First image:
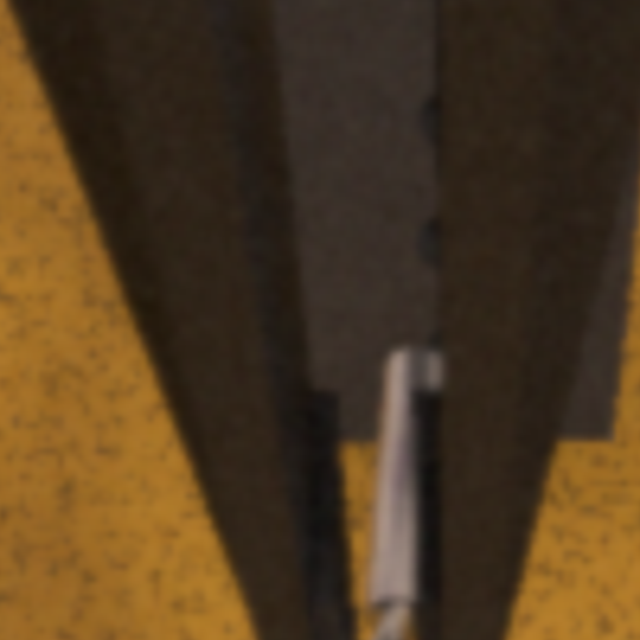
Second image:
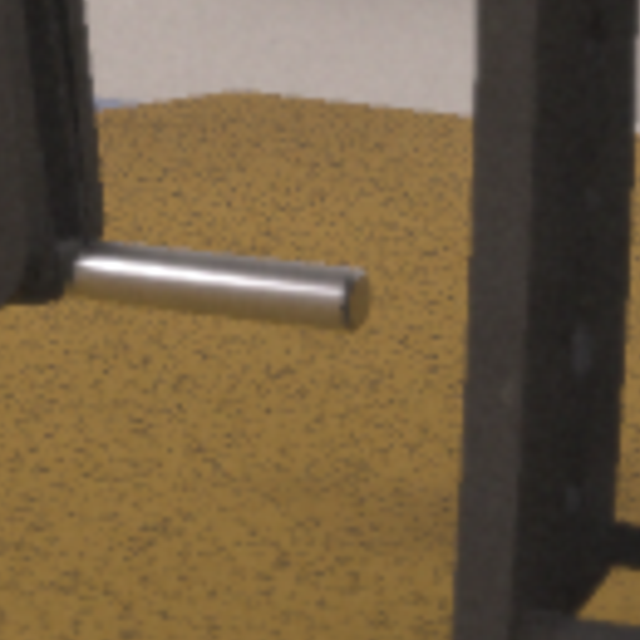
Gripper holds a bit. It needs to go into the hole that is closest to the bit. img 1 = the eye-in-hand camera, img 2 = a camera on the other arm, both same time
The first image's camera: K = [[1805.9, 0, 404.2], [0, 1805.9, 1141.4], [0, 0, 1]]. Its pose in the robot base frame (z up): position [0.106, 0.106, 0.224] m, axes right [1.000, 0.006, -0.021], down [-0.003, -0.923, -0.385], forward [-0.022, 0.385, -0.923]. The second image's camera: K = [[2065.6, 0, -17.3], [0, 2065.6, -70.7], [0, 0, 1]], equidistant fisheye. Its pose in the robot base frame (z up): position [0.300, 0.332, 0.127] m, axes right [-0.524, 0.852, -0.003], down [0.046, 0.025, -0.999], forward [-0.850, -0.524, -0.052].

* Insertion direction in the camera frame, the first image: [0.01, -0.92, 0.39]
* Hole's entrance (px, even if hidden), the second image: (528, 336)
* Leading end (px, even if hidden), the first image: (417, 368)
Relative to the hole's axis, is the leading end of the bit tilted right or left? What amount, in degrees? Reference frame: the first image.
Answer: Right, 4 degrees
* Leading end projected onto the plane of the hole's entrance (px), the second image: (539, 319)
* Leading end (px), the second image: (360, 301)
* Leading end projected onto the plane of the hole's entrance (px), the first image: (418, 235)
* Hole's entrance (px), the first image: (451, 242)
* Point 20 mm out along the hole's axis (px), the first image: (451, 378)
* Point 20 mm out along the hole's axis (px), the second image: (342, 317)
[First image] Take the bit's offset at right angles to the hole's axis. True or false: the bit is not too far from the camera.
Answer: True
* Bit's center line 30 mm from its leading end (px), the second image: (114, 272)
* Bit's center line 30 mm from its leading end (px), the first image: (398, 596)
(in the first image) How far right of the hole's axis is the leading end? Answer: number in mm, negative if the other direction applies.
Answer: -4
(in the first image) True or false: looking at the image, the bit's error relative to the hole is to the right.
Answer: False
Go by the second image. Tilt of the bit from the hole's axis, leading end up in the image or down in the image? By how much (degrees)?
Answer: 0 degrees
